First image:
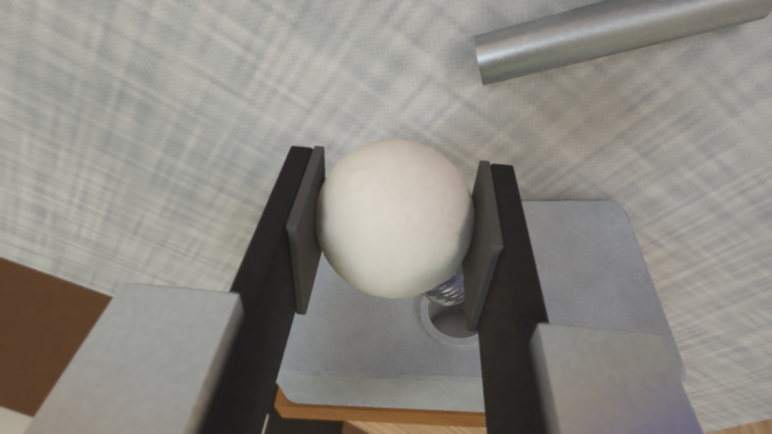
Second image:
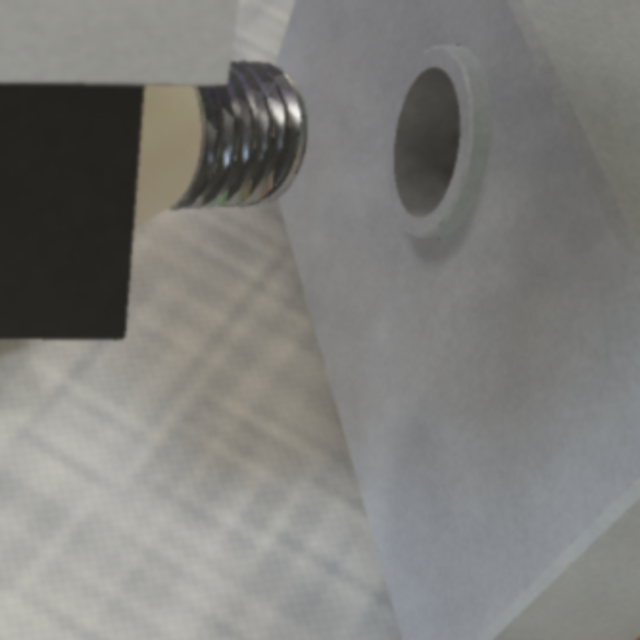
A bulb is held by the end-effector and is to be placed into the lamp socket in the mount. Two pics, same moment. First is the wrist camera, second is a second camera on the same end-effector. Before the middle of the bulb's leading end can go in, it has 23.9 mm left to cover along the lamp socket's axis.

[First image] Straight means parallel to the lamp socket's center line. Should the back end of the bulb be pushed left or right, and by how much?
Right, 17°
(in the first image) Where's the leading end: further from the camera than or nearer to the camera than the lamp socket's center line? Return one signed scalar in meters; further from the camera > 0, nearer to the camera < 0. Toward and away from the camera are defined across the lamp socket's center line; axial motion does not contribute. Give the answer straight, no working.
-0.004
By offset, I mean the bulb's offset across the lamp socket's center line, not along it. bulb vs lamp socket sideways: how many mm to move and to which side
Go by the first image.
3 mm, right
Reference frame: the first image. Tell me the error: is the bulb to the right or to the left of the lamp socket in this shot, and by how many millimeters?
To the left, 3 millimeters
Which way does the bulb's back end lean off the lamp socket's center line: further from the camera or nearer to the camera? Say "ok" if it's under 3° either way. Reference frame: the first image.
Nearer
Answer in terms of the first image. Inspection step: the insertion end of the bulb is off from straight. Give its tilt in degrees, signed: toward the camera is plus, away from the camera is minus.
-18°
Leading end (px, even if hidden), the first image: (449, 275)
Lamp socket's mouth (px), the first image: (458, 310)
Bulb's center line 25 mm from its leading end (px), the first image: (415, 239)
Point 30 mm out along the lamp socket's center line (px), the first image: (461, 248)
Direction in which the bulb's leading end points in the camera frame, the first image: [0.42, 0.41, 0.81]
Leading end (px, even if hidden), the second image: (262, 135)
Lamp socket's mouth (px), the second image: (425, 144)
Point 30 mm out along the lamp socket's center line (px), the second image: (202, 142)
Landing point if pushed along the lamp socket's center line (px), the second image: (443, 137)
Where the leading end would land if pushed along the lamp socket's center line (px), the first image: (448, 321)
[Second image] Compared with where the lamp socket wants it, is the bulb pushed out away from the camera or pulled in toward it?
Pulled in
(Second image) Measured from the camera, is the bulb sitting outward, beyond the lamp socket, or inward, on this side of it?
Inward
